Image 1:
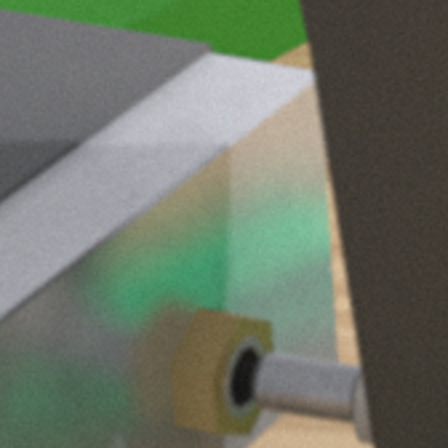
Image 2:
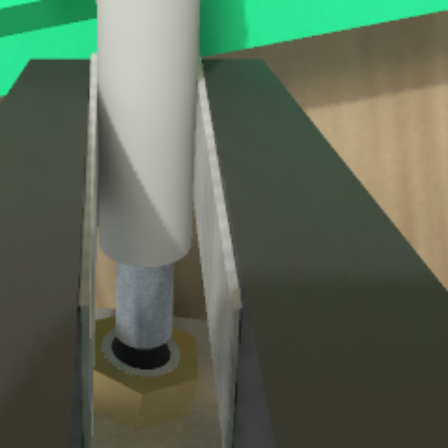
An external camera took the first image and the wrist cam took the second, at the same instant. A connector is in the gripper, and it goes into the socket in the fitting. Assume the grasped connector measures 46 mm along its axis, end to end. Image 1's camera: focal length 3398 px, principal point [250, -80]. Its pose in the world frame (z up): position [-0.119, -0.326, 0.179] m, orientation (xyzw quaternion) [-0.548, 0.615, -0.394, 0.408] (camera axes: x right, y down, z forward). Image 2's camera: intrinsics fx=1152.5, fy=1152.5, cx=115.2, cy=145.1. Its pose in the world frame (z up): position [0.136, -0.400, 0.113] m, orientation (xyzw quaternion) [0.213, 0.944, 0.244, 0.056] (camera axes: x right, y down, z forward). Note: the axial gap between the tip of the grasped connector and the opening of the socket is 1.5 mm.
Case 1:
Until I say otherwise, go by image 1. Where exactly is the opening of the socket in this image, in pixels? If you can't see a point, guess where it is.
[245, 377]
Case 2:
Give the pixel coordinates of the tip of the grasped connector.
[258, 380]
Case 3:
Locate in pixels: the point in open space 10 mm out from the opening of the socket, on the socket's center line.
[337, 397]
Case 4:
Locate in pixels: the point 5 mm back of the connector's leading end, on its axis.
[308, 387]
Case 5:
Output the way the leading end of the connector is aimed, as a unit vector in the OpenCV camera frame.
[-0.93, -0.10, 0.36]
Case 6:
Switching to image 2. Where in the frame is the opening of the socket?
[141, 350]
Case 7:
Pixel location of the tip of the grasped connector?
[143, 337]
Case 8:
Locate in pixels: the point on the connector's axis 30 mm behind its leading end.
[147, 51]
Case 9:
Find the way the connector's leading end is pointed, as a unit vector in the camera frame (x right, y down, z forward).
[0.00, 0.89, 0.46]
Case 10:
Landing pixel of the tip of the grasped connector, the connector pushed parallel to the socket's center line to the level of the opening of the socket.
[141, 350]
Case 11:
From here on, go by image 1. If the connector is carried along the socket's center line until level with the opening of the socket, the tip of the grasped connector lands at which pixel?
[245, 377]
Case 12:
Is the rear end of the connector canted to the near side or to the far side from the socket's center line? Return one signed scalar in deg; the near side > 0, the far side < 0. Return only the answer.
-8
